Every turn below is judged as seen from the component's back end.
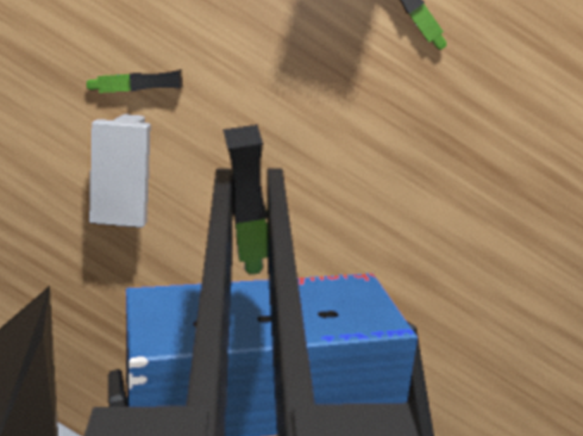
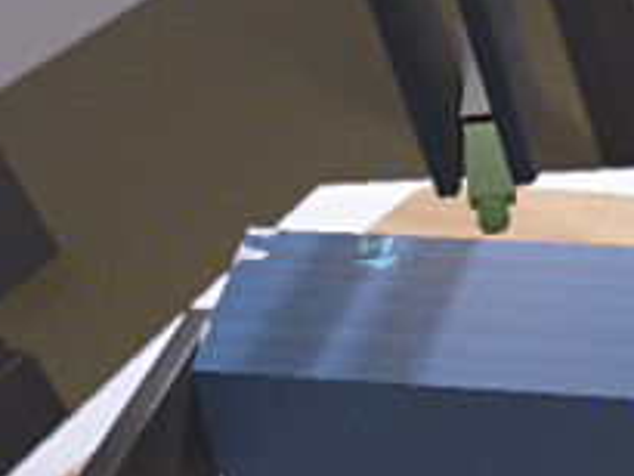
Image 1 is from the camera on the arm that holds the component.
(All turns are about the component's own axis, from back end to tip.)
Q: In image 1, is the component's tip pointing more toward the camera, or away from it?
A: Away
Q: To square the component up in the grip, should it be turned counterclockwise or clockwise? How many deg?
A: 9° clockwise
